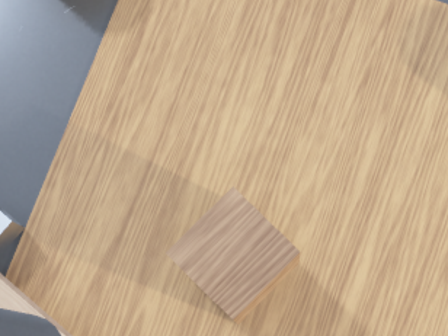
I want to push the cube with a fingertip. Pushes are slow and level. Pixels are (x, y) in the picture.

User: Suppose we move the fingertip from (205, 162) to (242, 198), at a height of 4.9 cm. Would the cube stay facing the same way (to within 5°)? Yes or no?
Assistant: No
